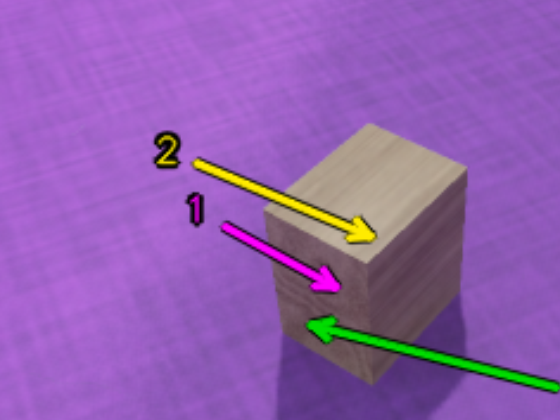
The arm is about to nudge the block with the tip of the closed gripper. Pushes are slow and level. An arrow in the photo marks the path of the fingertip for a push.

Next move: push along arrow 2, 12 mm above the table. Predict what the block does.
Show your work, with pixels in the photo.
The push goes from [196, 163] to [370, 236].
In the photo, it goes mostly right.
The center of mass is at [370, 253]. Projected to the push's height, it's at [371, 275].
The push's line passes above the center of mass.
Pushing right, above the center of mass, turns it clockwise.
Answer: It slides, and turns clockwise by about 35° (seen from above).
